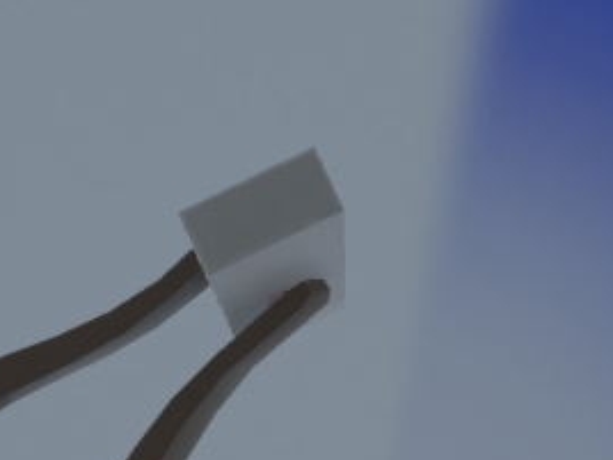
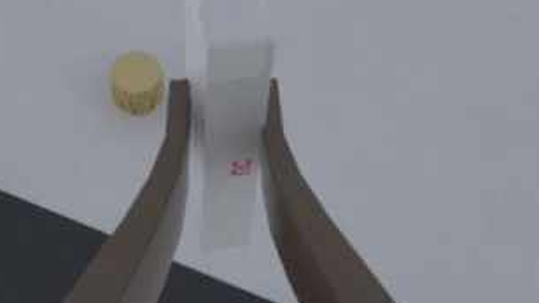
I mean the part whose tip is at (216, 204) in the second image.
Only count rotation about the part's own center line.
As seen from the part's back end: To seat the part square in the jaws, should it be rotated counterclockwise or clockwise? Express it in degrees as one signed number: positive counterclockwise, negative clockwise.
-9
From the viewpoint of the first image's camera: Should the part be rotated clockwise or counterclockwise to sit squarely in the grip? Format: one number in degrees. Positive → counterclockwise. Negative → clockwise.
9
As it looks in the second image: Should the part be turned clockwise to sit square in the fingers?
Yes
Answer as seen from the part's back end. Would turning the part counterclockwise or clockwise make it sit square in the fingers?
Clockwise
